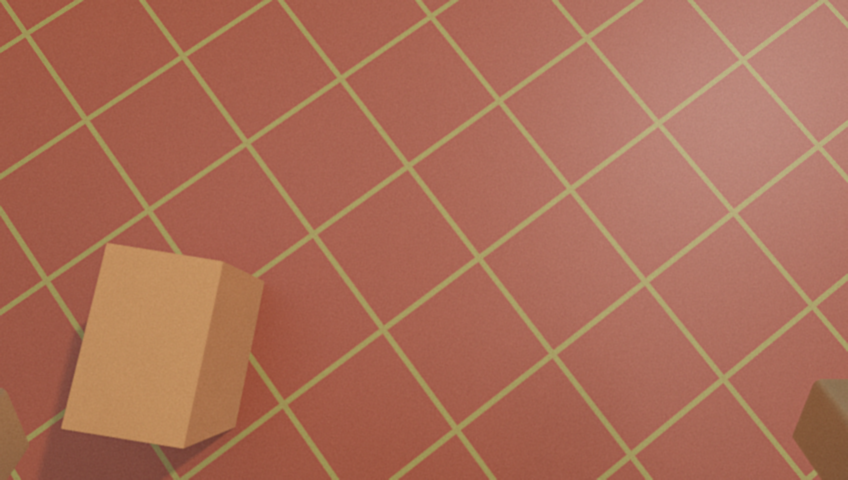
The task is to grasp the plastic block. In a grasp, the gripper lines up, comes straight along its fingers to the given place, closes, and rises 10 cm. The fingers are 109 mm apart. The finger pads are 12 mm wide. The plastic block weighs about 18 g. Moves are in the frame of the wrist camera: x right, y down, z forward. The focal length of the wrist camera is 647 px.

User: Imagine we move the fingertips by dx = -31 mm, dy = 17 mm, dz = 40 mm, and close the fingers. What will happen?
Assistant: A finger catches its edge, and pushes it aside.
